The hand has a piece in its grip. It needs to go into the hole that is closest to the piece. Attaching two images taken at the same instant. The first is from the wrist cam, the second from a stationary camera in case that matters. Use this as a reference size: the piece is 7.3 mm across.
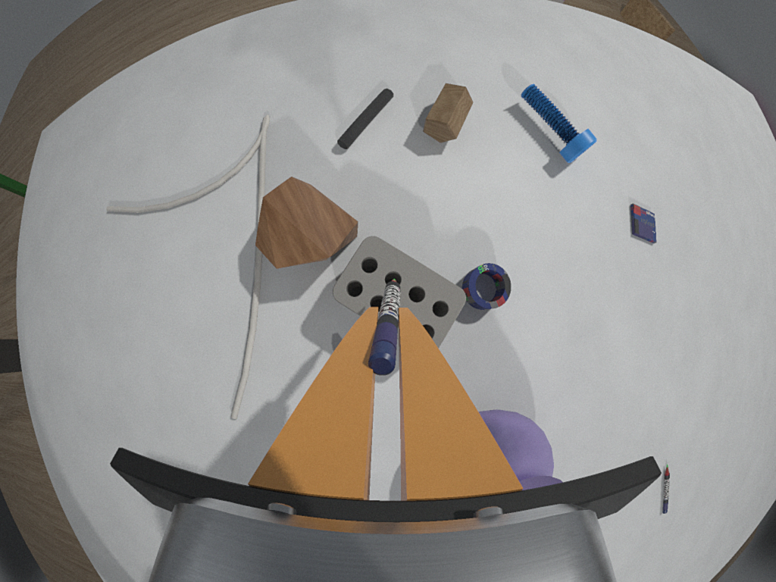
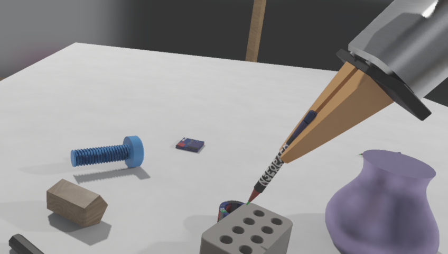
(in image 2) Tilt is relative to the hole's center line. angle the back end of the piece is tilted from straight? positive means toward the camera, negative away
+3°

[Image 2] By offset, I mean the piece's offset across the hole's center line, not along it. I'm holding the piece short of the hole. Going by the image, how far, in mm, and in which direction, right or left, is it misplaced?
3.1 mm, right

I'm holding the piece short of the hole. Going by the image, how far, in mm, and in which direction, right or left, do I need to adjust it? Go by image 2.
3.1 mm, left

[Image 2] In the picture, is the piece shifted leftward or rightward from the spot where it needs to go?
It's shifted rightward.

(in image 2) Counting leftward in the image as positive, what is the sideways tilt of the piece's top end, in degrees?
-23°
